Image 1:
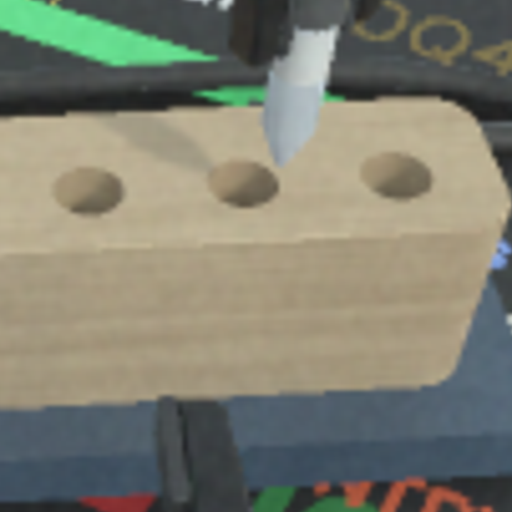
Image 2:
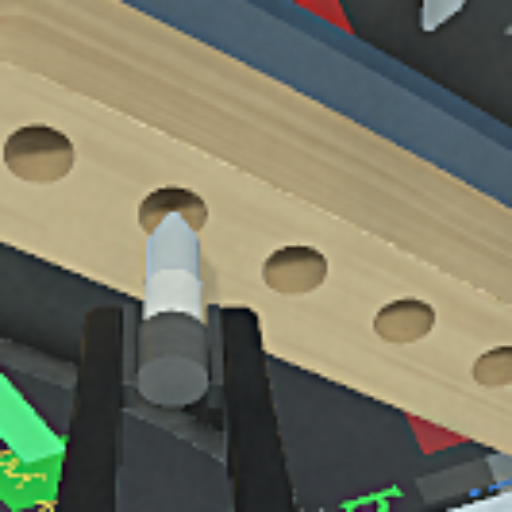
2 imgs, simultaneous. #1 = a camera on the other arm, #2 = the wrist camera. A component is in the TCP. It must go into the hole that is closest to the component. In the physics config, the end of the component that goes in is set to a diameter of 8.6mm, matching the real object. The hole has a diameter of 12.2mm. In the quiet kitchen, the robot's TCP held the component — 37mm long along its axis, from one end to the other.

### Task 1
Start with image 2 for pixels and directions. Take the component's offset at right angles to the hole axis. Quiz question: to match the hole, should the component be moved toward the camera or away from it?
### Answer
Away from it
